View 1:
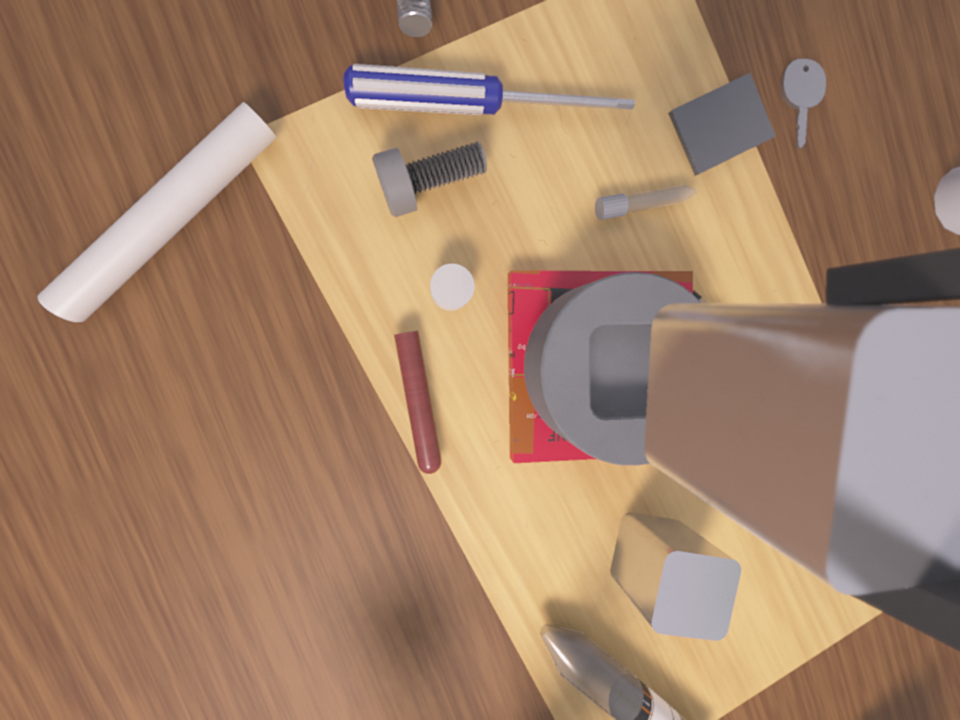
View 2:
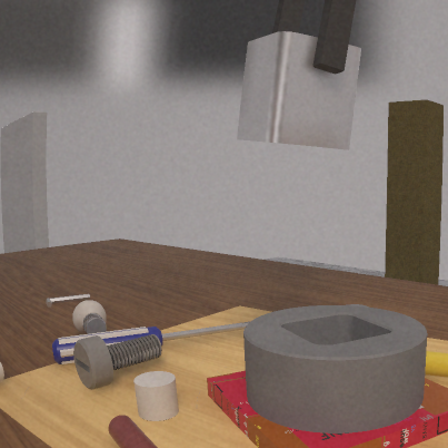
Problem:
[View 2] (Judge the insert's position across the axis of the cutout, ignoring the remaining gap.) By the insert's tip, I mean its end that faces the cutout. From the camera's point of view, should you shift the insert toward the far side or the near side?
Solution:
The far side
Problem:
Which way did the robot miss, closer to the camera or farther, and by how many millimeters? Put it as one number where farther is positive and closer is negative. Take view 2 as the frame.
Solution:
-9.1 mm
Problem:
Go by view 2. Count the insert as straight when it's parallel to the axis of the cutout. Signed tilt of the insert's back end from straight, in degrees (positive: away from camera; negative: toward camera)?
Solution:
-4°
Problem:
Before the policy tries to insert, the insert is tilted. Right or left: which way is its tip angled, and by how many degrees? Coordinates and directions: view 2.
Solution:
Left, 5 degrees
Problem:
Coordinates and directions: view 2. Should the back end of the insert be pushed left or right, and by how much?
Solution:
Left, 5°
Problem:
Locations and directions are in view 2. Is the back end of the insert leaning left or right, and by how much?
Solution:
Right, 5°
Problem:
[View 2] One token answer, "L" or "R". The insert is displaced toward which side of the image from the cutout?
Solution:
L
